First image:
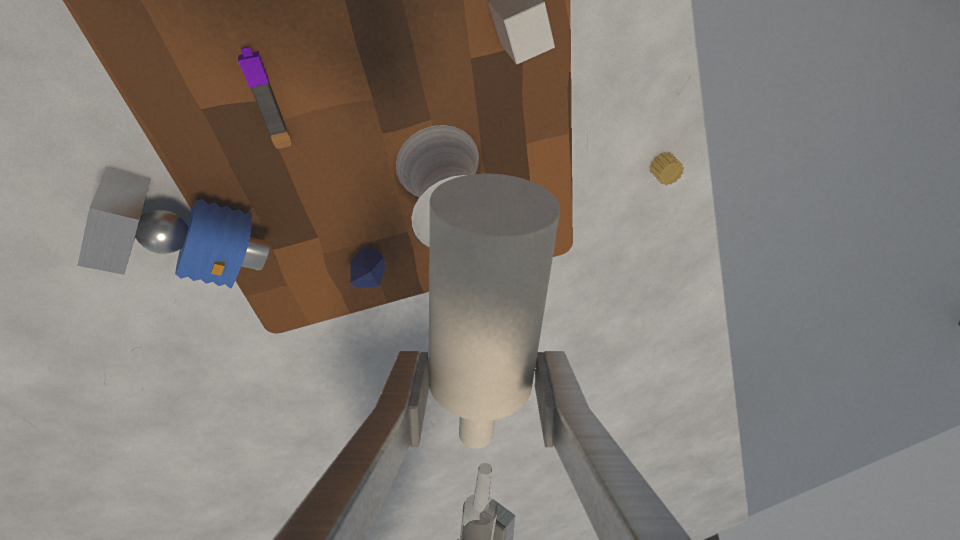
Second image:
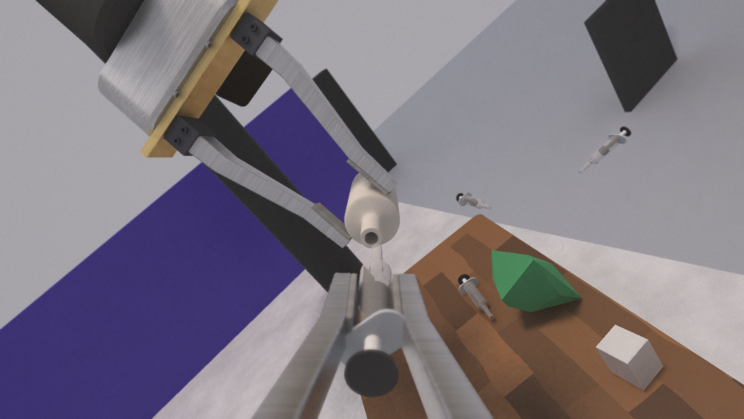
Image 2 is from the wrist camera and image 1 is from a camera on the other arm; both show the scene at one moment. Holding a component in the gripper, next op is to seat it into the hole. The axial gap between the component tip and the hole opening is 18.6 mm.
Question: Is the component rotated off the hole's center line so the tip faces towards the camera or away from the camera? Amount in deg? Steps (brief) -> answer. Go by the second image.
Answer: If it were straight, the component would be seen about 24° from end-on
It's seen about 25° from end-on
Its tail end leans 25 - 24 = 1° away from the camera, so its tip points towards the camera
So: 1 degree towards
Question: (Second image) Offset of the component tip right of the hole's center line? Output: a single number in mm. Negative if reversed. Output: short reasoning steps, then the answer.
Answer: Tip at [377, 248], hole at [371, 238]
Gap along the axis ≈ 18.6 mm
Pushed straight in, it lands at [377, 232]
Its miss has a component of 5.8 px right
Scale that way ≈ 1.99 px/mm
Offset = 5.8 / 1.99 = 2.9 mm
So: 2.9
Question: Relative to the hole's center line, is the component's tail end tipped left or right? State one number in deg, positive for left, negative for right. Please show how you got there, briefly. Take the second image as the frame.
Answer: Tip at [377, 248]
50 mm back along its center line: [374, 308]
If it were straight, that would be at [376, 307]
The difference has a component of 1.7 px left
At about 2.84 px/mm, that's 1.7 / 2.84 = 0.6 mm
Its tail end leans asin(0.6 / 50) = 1° that way, so its tip points right
So: 1
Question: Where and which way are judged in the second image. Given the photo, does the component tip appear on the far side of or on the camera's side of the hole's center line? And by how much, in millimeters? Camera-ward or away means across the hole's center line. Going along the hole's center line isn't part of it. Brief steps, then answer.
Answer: The second image: tip at [377, 248], hole at [371, 238]
The first image: tip at [485, 468], hole at [475, 434]
Let g be the gap along the axis, d the offset away from the second image's camera, and s the offset to the right in the second image
s ≈ 2.9 mm
In the second image it looks 4.4 mm out along the axis: 0.39 g + 0.92 d - 0.02 s = 4.4
In the first image it looks 11.1 mm out along the axis: 0.63 g - 0.43 d - 0.65 s = 11.1
Solving: g = 18.6 mm, d = -3.0 mm
So: 3.0 mm to the camera's side
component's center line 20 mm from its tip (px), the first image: [480, 502]
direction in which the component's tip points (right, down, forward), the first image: [0.07, -0.82, -0.57]
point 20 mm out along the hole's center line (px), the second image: [370, 255]
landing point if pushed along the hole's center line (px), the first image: [488, 433]
